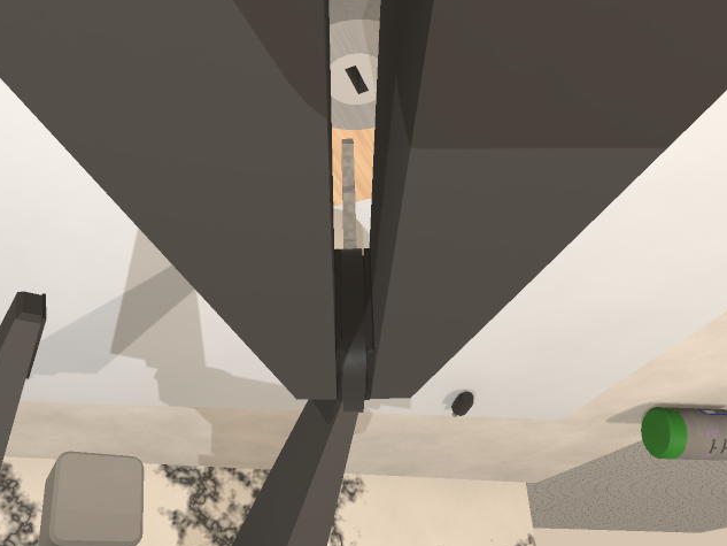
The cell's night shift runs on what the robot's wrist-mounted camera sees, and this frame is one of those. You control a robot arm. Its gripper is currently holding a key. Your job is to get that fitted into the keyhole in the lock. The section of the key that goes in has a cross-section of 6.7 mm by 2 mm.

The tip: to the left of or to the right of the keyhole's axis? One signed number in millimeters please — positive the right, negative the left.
-2.3

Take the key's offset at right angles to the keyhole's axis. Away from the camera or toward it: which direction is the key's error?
Toward the camera.

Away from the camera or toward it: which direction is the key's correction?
Away from the camera.

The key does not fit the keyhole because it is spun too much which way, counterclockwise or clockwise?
clockwise

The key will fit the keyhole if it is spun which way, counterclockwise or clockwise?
counterclockwise

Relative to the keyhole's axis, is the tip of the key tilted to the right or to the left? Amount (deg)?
Right, 1°

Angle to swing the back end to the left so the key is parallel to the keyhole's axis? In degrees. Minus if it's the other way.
-1

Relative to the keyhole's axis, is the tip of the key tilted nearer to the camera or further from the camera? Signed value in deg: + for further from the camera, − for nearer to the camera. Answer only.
1

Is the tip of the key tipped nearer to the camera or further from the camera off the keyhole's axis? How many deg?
Further, 1°
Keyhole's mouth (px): (357, 80)
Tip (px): (347, 142)
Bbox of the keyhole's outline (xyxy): [344, 65, 368, 94]
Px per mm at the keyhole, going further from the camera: 4.0
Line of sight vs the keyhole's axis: 43°
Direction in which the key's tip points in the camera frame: [0.00, -0.88, 0.48]
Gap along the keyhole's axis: 17.6 mm
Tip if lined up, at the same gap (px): (360, 150)
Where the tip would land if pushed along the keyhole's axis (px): (344, 71)
